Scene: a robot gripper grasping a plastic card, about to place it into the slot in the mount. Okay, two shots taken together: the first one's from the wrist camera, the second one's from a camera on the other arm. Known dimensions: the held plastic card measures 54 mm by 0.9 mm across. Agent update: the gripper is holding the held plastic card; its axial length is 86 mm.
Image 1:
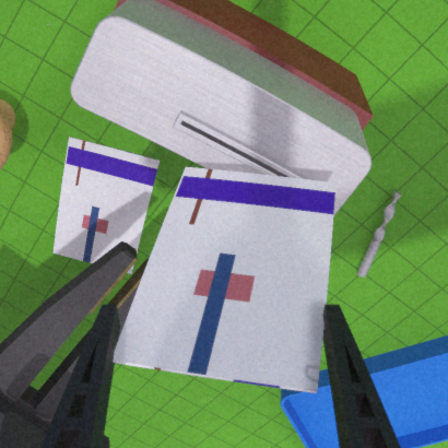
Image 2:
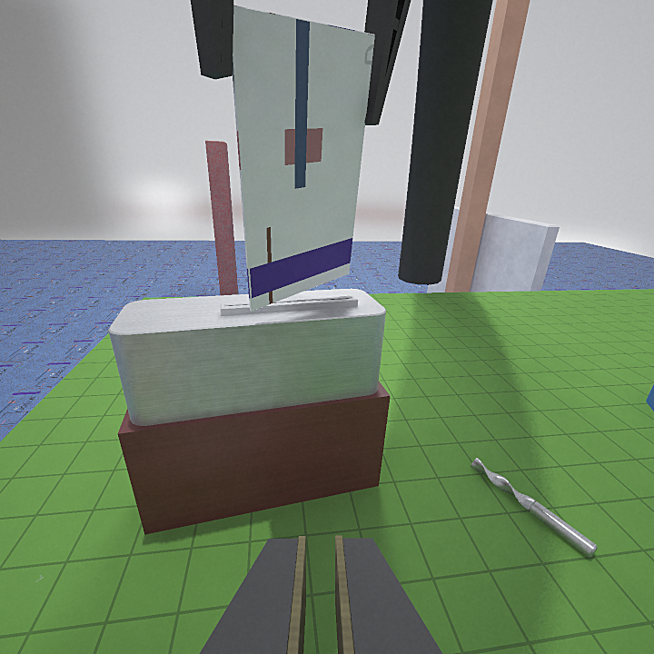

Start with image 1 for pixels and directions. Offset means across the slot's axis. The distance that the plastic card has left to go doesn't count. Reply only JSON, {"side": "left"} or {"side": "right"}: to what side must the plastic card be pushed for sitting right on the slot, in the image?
{"side": "left"}
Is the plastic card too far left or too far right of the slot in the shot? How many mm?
Right, 4 mm
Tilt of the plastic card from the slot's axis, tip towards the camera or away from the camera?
Towards
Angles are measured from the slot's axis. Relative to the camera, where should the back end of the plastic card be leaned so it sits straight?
Toward the camera
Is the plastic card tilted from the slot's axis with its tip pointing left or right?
Right
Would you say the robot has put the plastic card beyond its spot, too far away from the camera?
Yes
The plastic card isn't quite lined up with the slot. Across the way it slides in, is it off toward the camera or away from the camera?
away
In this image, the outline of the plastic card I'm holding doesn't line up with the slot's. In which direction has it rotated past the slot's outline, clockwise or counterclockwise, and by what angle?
Counterclockwise, 28°.
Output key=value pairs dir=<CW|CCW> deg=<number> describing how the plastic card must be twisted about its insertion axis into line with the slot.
dir=CW deg=28
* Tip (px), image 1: (259,174)
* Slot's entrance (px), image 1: (249,158)
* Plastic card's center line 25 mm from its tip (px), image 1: (249,220)
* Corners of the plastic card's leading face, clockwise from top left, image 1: (189,166), (332,182), (331,184), (189,168)
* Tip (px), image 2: (304,290)
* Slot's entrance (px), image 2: (291,301)
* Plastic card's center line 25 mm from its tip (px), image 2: (306,232)
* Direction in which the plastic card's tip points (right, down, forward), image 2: [-0.06, 0.82, 0.58]
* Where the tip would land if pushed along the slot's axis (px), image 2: (304,301)
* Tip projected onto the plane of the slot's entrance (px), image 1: (260,168)
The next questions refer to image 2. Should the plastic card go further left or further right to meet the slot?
left
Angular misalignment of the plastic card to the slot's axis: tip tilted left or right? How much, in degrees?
1° left
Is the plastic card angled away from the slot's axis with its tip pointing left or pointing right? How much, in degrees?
1° left
